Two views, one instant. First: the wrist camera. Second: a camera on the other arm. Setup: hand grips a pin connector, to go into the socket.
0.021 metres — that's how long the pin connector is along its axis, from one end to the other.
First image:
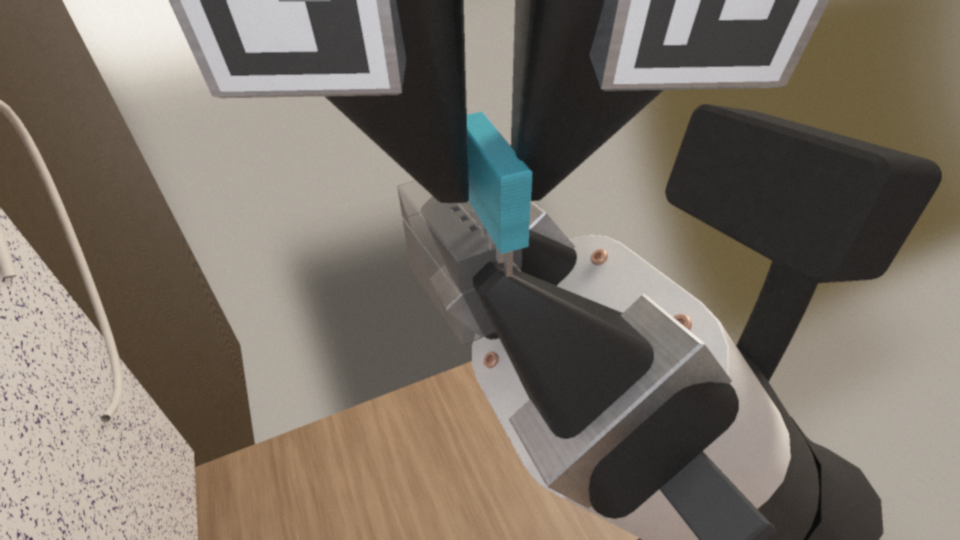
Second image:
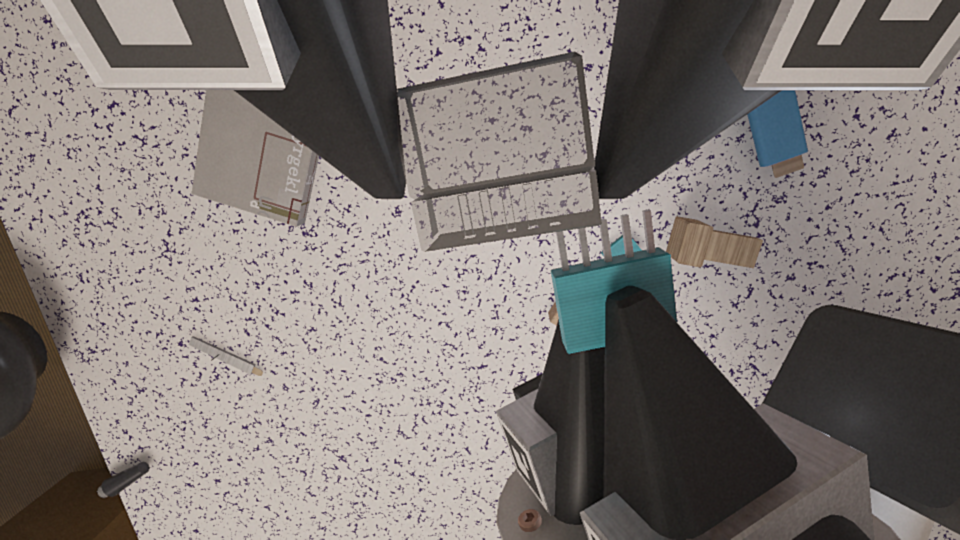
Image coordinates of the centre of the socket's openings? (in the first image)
[455, 208]

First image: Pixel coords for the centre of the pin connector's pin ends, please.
[492, 247]

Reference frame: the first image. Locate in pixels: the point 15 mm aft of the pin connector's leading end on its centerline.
[491, 174]

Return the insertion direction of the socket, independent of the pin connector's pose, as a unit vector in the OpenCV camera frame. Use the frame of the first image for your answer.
[0.02, 0.73, 0.68]

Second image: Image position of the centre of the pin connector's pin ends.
[602, 219]

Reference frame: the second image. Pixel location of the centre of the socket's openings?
[511, 230]

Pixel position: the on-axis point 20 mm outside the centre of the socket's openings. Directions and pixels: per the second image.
[530, 342]

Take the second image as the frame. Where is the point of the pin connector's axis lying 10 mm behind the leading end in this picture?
[610, 278]

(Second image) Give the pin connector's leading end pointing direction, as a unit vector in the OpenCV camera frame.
[-0.21, -0.94, -0.28]

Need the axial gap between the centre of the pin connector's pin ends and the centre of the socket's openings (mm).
1

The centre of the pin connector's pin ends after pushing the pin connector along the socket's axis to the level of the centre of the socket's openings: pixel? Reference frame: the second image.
[602, 216]

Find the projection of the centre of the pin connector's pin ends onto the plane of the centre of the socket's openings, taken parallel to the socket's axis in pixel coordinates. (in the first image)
[492, 250]

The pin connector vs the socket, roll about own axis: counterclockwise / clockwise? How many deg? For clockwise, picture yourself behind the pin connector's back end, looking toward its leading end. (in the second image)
9 degrees clockwise

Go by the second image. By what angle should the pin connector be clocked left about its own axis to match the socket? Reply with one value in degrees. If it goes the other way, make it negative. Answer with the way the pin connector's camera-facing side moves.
9

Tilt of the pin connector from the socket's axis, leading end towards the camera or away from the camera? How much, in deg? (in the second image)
1 degree towards

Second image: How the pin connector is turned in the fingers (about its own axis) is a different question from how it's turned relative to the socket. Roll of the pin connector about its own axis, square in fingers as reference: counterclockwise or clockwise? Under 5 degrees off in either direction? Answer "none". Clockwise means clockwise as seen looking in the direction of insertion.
counterclockwise

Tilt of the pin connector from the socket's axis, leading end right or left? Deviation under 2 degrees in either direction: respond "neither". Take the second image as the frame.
neither
